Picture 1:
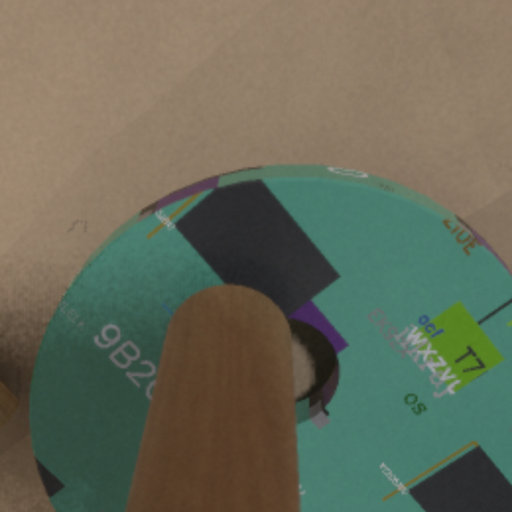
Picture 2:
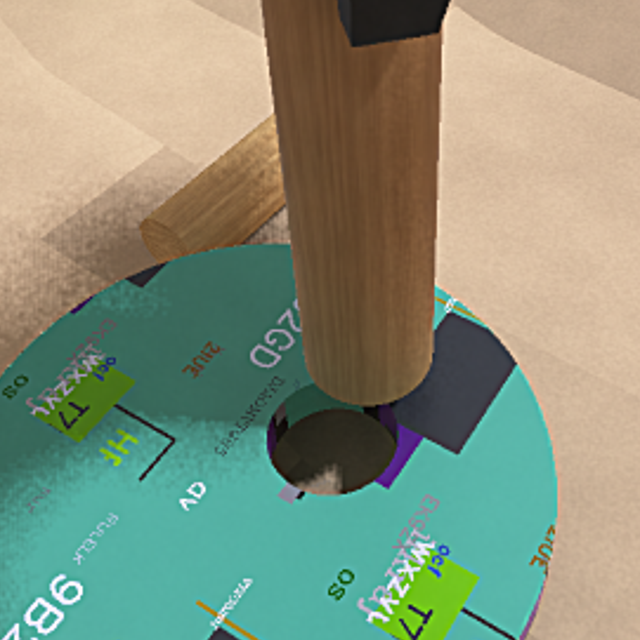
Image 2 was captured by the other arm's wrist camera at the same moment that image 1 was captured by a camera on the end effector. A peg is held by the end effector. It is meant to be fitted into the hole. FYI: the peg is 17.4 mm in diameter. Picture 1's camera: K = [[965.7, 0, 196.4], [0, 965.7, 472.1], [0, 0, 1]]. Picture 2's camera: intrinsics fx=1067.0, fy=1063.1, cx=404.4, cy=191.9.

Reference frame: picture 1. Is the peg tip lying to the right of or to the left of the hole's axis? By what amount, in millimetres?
left, 7.3 mm
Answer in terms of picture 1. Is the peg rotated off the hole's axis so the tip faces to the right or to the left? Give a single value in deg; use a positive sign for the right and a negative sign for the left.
-1
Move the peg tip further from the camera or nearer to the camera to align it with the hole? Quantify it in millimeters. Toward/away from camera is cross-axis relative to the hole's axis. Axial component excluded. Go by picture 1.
further, 7.1 mm
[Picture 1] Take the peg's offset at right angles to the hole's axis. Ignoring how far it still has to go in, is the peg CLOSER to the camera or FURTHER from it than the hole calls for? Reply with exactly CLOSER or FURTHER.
CLOSER
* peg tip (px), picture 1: (228, 345)
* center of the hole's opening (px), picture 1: (278, 373)
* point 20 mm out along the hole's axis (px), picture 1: (278, 440)
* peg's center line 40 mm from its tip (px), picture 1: (214, 504)
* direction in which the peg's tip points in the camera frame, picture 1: [0.06, -0.52, 0.85]
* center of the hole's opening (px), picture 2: (332, 435)
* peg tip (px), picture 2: (368, 350)
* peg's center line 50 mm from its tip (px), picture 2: (355, 65)
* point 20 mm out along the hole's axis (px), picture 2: (323, 347)
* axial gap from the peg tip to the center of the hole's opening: 6.8 mm
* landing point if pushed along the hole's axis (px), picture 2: (370, 379)
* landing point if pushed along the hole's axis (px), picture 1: (230, 326)
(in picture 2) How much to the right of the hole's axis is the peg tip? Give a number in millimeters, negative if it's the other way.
5.7
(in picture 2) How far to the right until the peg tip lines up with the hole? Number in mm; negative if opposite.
-5.7
